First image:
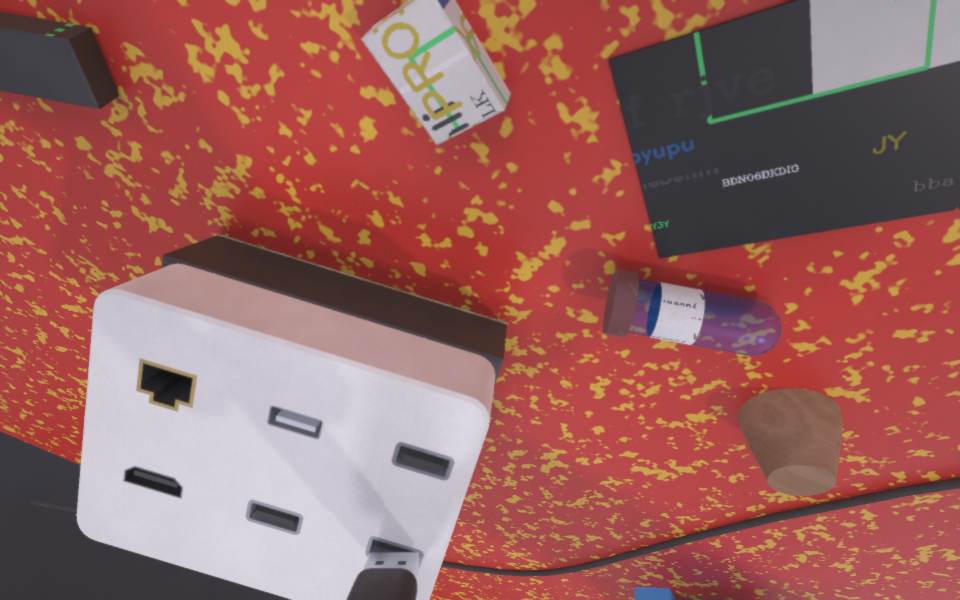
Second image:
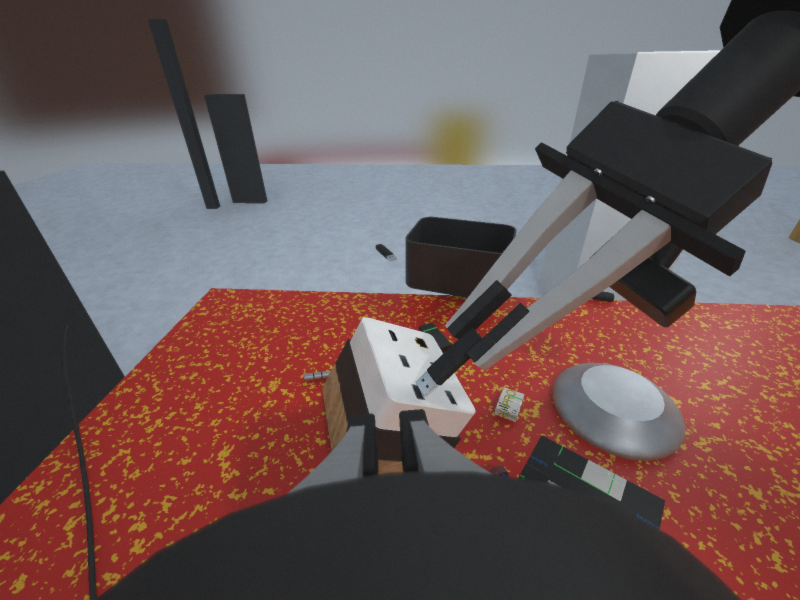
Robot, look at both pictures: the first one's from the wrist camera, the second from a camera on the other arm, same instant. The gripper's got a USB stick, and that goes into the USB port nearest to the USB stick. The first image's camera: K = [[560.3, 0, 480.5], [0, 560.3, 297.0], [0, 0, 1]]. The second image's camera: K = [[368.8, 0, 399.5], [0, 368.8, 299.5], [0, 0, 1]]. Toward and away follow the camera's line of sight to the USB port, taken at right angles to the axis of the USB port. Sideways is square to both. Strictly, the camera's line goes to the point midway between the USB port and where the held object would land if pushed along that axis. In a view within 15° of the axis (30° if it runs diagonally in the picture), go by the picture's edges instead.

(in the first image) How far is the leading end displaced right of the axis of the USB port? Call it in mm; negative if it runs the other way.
1
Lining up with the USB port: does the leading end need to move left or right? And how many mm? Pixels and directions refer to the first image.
1 mm left
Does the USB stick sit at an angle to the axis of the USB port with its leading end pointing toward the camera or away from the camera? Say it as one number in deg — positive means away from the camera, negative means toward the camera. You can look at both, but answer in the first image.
18
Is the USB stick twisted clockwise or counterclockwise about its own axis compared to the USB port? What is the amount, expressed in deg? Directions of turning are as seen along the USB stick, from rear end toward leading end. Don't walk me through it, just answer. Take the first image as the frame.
17° counterclockwise
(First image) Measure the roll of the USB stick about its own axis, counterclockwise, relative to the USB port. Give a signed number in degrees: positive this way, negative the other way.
17
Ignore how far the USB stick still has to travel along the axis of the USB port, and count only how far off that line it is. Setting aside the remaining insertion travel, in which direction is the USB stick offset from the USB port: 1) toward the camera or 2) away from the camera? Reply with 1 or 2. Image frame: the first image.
1
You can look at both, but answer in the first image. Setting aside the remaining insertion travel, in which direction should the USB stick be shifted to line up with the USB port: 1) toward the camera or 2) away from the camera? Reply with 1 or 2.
2
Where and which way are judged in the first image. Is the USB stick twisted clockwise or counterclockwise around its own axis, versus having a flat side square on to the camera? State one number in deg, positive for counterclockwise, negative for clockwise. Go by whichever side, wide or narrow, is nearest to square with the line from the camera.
18
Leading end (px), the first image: [394, 561]
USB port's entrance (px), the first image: [394, 553]
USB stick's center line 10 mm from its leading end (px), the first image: [387, 582]
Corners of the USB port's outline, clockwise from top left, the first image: [372, 538], [420, 553], [415, 568], [368, 554]
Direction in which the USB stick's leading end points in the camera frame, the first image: [0.00, 0.00, 1.00]
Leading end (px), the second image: [421, 389]
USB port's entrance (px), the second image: [417, 391]
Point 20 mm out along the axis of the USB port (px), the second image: [432, 369]
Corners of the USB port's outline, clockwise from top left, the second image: [411, 384], [417, 385], [423, 399], [417, 398]
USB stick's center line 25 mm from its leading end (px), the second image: [447, 364]
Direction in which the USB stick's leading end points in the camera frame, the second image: [-0.68, 0.70, 0.20]
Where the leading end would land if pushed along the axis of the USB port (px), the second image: [418, 392]
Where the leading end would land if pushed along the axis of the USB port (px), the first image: [397, 552]
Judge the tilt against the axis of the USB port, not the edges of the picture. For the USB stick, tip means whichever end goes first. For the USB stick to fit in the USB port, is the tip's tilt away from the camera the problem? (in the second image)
No
